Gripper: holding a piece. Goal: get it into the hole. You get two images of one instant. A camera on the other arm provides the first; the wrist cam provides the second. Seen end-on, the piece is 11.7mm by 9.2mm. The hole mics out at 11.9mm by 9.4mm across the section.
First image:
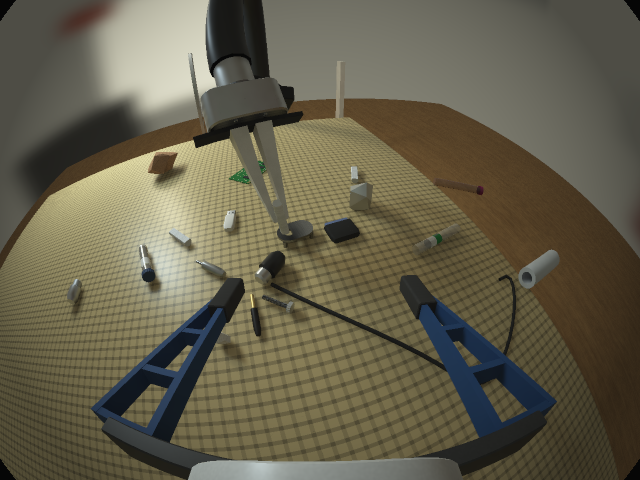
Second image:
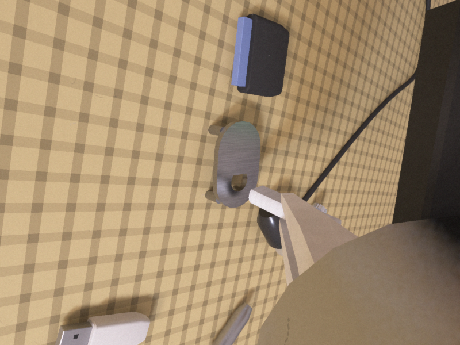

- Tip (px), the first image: [285, 230]
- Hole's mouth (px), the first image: [289, 232]
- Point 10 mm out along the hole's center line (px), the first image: [288, 226]
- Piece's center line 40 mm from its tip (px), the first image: [278, 206]
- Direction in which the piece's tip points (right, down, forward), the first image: [0.08, 0.62, 0.78]
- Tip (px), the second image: [256, 193]
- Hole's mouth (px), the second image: [239, 180]
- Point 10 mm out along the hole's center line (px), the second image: [253, 185]
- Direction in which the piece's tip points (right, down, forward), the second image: [-0.71, -0.32, 0.62]
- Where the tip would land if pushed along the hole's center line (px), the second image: [244, 189]
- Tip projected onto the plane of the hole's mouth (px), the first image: [286, 235]
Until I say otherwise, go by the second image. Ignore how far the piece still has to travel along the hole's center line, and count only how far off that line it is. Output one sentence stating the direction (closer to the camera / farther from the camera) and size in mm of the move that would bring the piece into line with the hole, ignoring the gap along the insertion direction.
Move it 6.3 mm closer to the camera.
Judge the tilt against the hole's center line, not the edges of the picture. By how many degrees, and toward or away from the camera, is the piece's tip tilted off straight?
7 degrees, toward the camera.
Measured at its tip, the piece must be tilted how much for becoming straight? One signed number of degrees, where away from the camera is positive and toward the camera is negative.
+7°
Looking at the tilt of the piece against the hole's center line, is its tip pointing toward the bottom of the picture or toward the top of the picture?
Up
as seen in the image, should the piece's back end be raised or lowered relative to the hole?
it should be raised.
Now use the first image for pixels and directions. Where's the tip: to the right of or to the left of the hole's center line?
Left
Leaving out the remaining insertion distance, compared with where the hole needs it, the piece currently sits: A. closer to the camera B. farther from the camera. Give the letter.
A
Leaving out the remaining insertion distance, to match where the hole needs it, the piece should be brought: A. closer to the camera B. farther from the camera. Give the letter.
B
